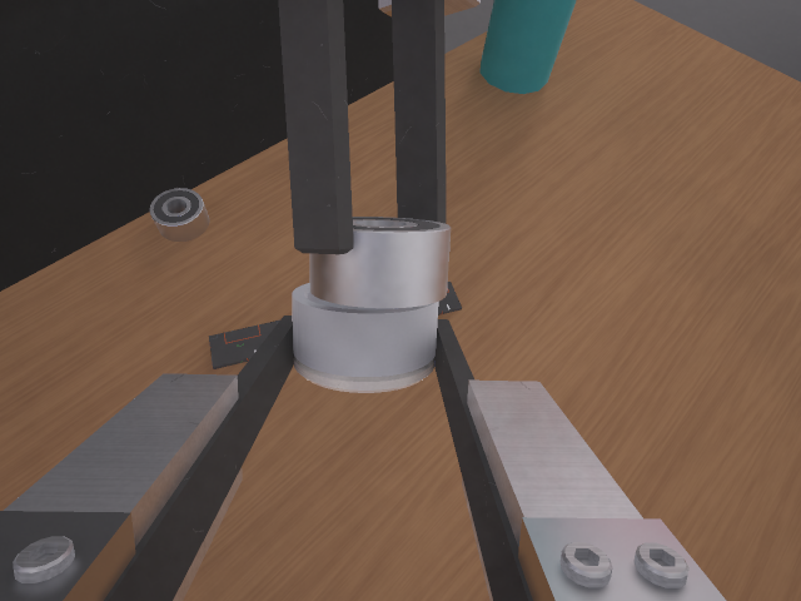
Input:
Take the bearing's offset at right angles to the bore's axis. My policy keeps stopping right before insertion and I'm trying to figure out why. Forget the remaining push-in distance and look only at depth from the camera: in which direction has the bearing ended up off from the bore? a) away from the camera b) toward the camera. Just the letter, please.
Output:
b

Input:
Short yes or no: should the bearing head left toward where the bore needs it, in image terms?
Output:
Yes
